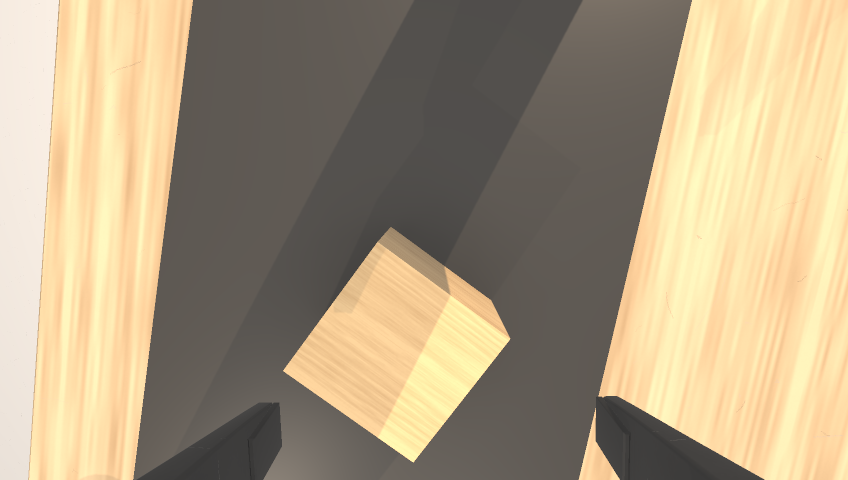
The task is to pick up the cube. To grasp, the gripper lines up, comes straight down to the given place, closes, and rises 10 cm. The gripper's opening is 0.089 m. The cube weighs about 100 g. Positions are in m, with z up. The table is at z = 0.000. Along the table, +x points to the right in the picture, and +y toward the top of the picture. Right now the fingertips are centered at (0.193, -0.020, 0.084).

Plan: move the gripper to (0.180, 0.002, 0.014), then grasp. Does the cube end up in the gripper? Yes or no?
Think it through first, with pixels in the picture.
Open fingertips: (299, 294) and (512, 289)
Their height above the table: 0.014 m
Way in: clear.
The fingers overlap it by 0.041 m from their tips.
Width at the pads: 0.071 m
Once gripped, the pads press on it about 25° from head-on.
Weight: about 100 g
Center of mass: (400, 331), 0.013 m horizontally from the middle of where it's gripped
The pads can hold that.
Answer: Yes

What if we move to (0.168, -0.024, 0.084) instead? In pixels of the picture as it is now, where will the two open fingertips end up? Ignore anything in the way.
(195, 436) and (506, 430)

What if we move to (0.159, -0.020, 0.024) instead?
(242, 352) and (463, 348)

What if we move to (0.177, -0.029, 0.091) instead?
(219, 465) and (545, 460)
